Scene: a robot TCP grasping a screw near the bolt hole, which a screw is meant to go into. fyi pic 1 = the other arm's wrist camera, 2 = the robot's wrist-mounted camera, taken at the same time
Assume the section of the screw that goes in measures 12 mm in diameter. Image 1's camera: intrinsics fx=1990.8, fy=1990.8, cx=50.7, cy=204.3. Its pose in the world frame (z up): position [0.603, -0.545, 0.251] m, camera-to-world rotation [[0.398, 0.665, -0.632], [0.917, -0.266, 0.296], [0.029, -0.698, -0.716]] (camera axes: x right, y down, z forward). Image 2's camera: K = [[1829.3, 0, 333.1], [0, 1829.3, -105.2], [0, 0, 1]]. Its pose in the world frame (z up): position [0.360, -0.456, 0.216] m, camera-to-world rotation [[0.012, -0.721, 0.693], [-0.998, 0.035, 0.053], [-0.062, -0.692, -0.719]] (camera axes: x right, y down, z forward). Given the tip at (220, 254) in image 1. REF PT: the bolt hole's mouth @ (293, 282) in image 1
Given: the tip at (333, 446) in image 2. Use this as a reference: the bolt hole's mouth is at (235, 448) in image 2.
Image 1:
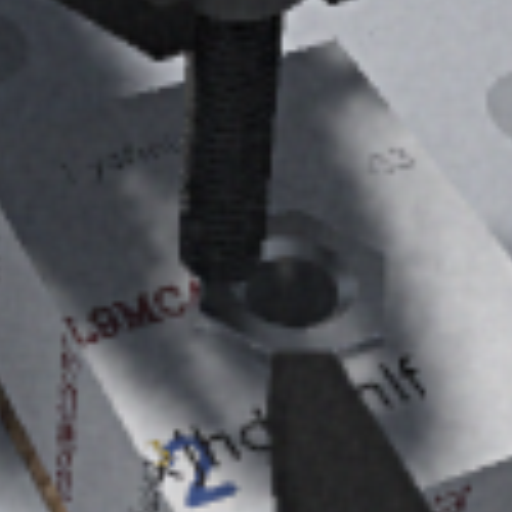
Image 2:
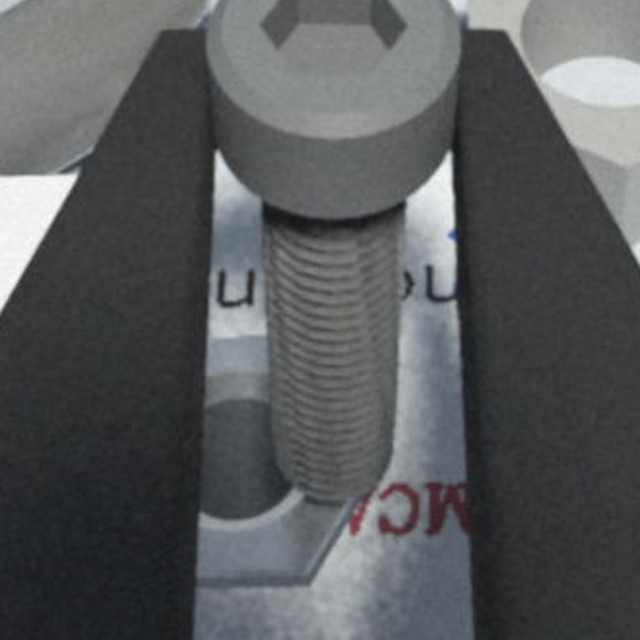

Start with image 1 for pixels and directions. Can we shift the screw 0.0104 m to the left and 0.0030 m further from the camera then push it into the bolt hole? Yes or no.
No. That move goes the wrong way. Swing the screw's top 2.6° to the right and 2.5° further from the camera, pivoting on its tip. Move the screw 0.0104 m to the right and 0.0030 m further from the camera. Then guide it straight in.

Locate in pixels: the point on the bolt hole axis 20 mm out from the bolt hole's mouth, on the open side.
(310, 181)

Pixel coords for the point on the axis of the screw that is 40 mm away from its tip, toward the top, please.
(233, 41)

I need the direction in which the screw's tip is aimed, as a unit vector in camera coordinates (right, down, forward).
[0.02, 0.67, 0.74]

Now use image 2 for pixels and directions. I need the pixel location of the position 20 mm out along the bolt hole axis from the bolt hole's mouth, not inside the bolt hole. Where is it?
(214, 346)

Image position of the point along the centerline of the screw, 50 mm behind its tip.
(333, 132)

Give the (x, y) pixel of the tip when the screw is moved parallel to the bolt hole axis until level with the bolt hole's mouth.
(337, 477)

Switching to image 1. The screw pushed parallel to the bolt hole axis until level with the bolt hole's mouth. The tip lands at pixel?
(216, 286)
